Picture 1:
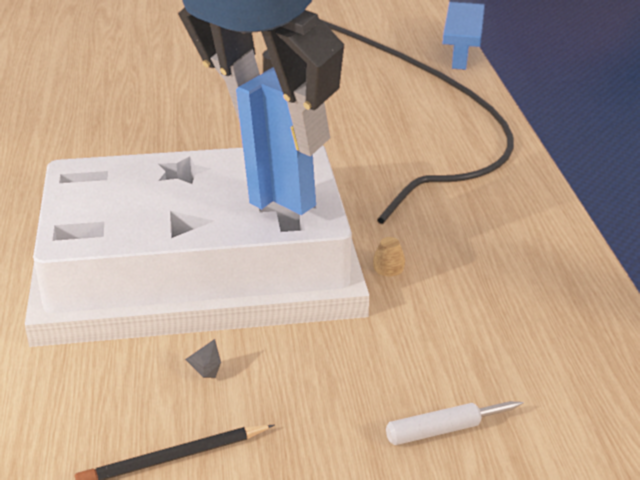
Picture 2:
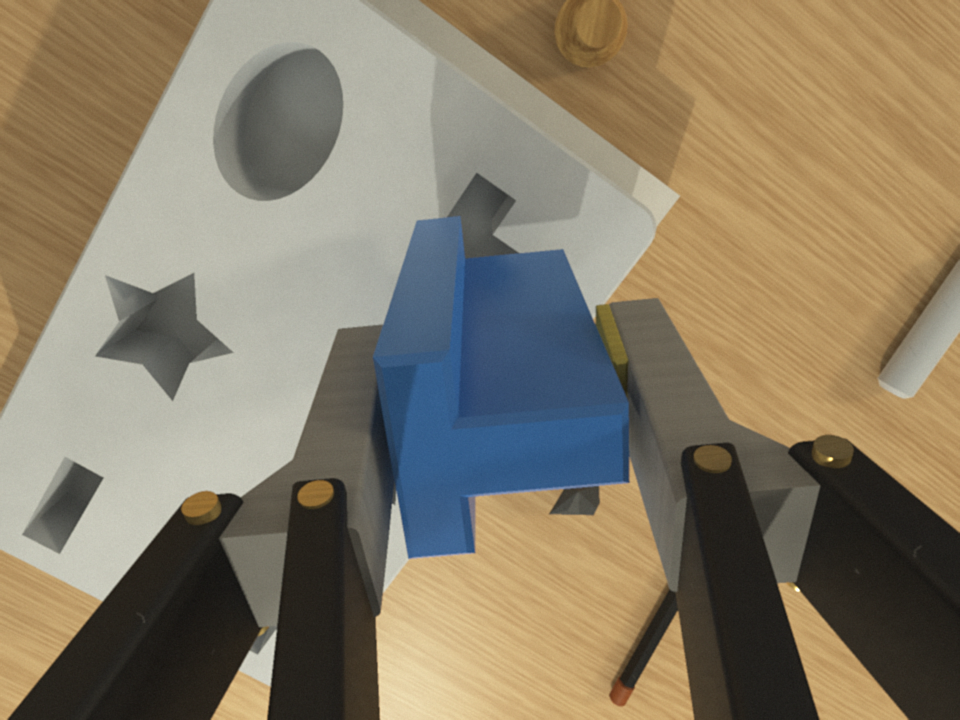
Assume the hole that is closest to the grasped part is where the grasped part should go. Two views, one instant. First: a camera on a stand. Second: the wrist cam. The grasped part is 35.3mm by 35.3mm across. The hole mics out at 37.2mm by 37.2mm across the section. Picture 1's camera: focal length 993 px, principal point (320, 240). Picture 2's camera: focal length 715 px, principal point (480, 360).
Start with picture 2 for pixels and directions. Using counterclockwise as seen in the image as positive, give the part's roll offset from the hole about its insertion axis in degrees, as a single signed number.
40
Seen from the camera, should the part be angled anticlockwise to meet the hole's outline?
No
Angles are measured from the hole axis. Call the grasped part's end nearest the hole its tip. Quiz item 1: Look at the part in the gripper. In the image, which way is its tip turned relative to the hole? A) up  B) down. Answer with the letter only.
A
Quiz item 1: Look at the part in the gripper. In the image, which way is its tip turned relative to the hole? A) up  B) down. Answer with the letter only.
A
